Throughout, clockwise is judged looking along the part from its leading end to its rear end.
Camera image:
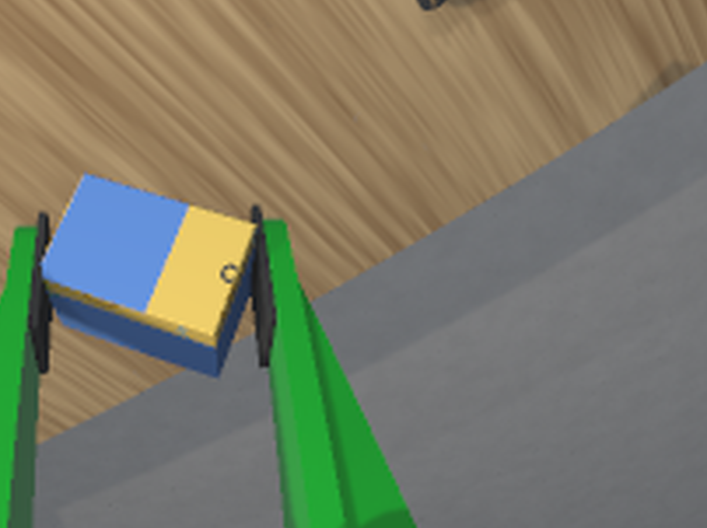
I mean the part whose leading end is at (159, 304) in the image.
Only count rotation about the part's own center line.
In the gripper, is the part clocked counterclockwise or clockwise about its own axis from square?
counterclockwise
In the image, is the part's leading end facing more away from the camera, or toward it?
away
